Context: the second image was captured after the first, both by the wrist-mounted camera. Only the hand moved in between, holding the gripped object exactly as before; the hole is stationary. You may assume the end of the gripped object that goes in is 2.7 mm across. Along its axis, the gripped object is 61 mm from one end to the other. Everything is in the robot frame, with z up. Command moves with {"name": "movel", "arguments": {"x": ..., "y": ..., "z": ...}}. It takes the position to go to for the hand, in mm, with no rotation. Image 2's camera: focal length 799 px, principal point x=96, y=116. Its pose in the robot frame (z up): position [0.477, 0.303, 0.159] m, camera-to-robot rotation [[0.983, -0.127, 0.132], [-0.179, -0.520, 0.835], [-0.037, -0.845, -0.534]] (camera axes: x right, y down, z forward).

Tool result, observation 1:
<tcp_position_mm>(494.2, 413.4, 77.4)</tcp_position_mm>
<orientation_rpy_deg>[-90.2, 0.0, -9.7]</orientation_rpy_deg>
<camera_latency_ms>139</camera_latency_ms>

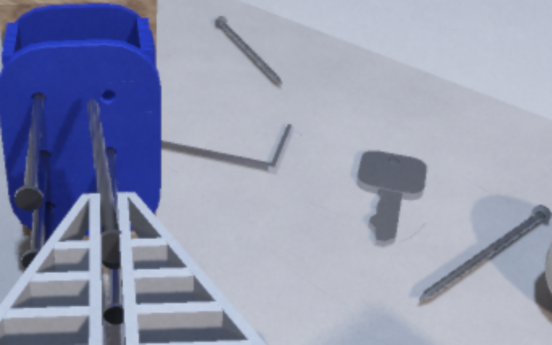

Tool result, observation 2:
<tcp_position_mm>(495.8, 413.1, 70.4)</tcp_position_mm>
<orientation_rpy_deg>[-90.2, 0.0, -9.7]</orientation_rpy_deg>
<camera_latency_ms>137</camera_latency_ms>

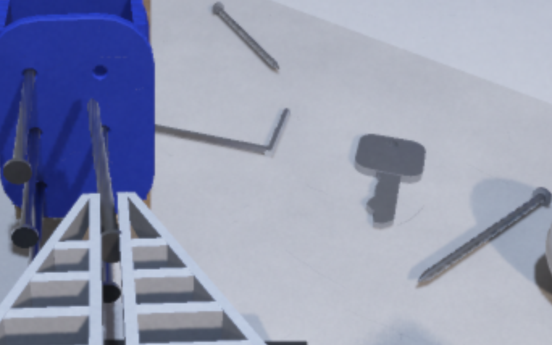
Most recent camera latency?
137 ms
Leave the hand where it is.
{"name": "movel", "arguments": {"x": 495.8, "y": 413.1, "z": 70.4}}
